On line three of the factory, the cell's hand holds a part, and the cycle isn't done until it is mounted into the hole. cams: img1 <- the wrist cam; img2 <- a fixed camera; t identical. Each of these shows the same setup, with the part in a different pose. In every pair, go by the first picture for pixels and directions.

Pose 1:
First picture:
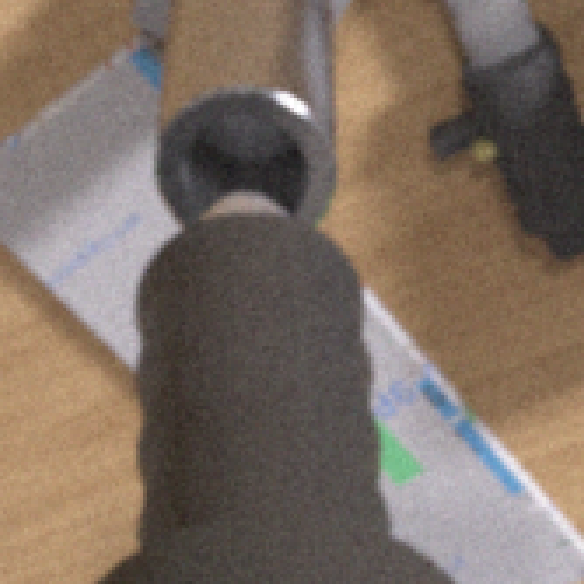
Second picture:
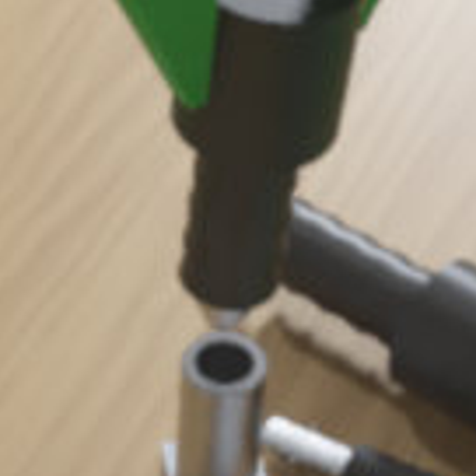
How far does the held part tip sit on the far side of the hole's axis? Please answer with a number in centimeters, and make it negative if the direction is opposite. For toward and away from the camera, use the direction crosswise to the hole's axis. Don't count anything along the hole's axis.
-0.20
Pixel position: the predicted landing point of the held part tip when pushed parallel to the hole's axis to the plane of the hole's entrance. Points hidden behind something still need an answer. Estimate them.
[247, 156]

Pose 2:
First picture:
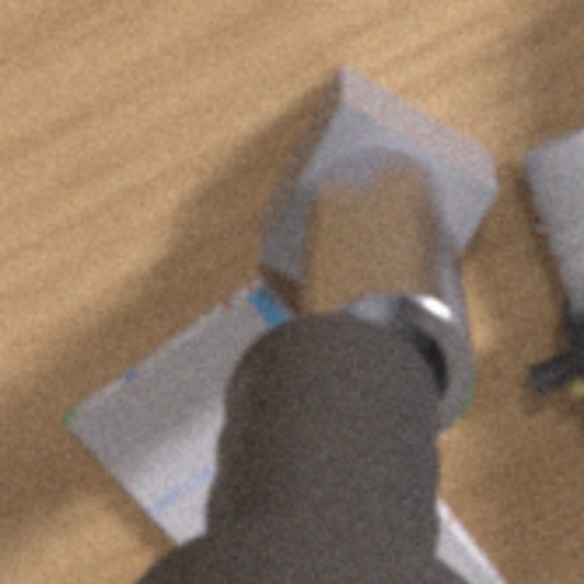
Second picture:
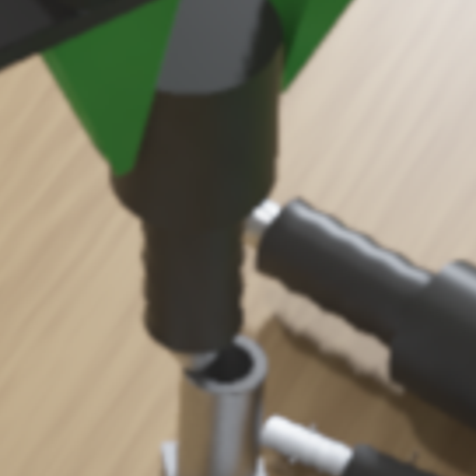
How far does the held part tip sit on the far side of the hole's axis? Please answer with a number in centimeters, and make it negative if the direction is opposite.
-0.40
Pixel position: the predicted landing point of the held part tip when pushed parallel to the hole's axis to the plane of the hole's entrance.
[338, 343]

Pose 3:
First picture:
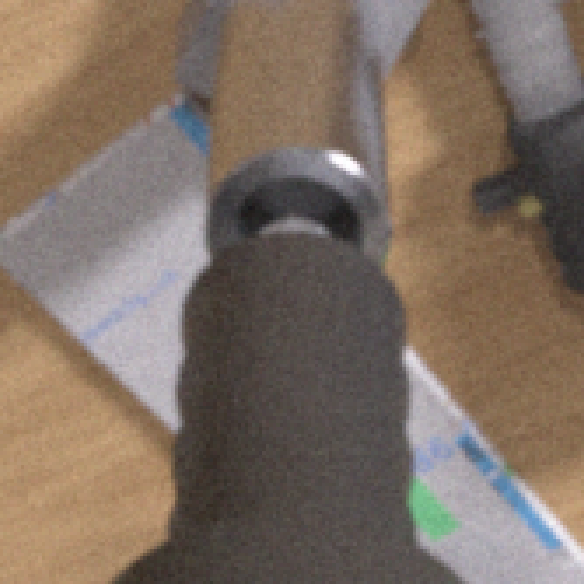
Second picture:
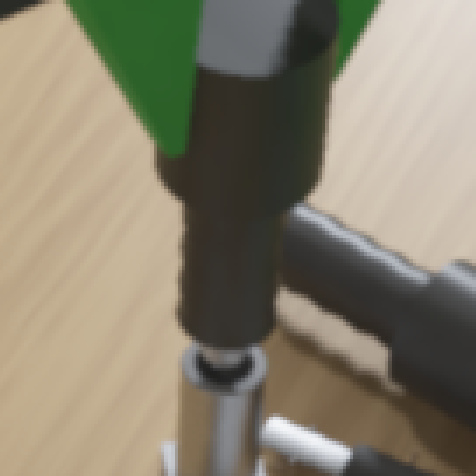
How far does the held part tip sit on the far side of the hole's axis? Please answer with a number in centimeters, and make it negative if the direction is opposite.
0.00
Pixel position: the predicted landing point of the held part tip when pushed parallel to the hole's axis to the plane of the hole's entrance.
[294, 237]
